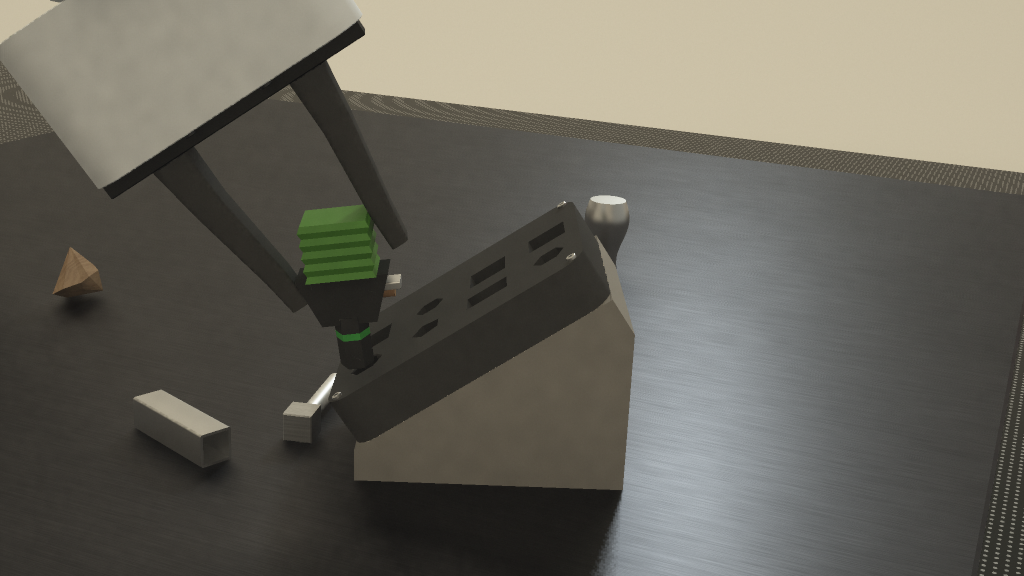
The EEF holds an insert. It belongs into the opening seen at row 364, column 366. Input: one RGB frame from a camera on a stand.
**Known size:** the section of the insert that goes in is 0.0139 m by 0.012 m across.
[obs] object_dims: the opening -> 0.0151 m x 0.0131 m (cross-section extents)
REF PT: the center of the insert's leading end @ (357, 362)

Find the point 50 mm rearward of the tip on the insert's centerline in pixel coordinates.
(339, 249)
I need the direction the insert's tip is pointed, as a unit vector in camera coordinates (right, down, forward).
[0.10, 0.92, 0.37]
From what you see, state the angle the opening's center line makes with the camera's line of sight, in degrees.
75 degrees
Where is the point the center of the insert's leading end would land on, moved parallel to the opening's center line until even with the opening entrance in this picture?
(367, 376)
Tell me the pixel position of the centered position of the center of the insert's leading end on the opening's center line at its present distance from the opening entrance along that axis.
(357, 351)
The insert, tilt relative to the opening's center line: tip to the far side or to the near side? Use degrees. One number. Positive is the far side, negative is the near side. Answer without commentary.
12
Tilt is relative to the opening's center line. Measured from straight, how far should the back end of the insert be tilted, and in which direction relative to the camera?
12°, away from the camera
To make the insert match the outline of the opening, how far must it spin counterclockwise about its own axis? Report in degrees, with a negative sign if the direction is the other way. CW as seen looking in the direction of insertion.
0
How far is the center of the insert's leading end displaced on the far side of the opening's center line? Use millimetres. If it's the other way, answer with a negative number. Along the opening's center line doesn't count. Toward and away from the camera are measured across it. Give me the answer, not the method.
-16.3
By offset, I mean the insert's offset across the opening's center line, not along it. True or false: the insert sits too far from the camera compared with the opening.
False
